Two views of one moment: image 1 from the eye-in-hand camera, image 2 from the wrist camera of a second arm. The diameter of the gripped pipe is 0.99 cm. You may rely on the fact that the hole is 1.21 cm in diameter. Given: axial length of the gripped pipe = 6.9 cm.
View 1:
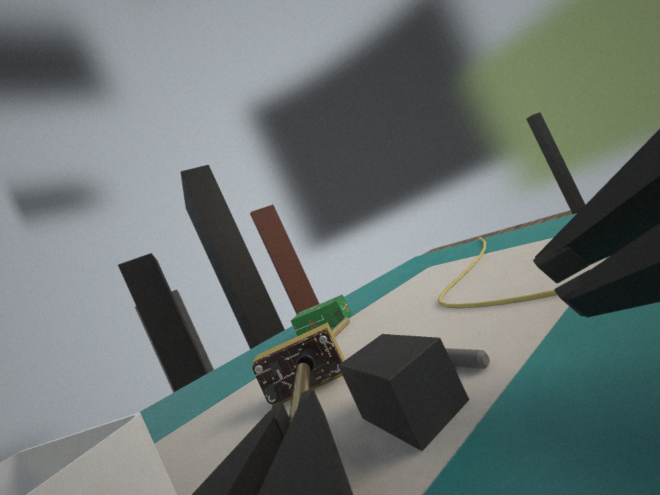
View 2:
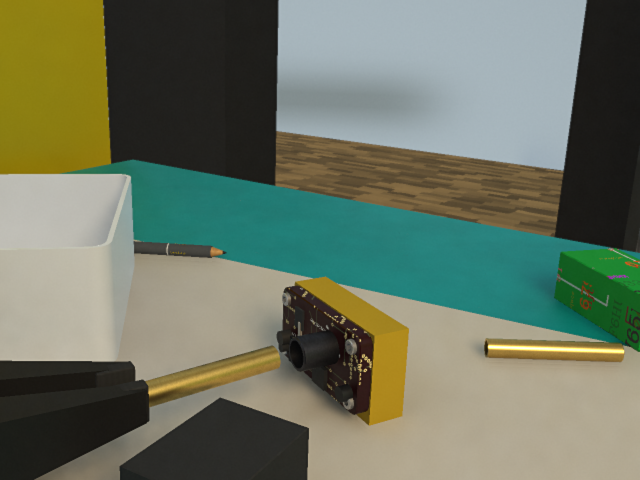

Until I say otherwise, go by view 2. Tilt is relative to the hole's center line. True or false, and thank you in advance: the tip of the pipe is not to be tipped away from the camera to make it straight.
True

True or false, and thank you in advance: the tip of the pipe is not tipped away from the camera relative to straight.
False

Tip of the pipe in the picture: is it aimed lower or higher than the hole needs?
higher

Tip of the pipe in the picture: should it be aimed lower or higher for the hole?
lower

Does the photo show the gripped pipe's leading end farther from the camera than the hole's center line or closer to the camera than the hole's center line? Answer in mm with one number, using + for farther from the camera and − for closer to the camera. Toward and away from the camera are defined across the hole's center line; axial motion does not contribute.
-0.2

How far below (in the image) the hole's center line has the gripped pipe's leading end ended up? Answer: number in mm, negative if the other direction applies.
-0.9

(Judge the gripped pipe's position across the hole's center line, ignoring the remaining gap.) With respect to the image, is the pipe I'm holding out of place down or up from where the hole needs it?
up
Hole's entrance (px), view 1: (305, 365)
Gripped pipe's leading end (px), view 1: (303, 369)
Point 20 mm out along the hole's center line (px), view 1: (302, 376)
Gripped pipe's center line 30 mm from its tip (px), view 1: (301, 389)
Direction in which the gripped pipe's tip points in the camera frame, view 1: [-0.05, 0.02, 1.00]
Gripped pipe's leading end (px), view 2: (274, 357)
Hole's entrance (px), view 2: (296, 354)
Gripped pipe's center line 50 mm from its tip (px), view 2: (160, 390)
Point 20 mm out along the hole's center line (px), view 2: (253, 363)
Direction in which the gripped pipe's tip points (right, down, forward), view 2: [0.83, -0.16, 0.54]
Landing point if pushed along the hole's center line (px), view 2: (296, 352)
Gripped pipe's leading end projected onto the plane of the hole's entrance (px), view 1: (304, 364)

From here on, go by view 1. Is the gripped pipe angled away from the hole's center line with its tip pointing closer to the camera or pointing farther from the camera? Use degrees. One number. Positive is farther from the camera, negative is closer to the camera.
+2
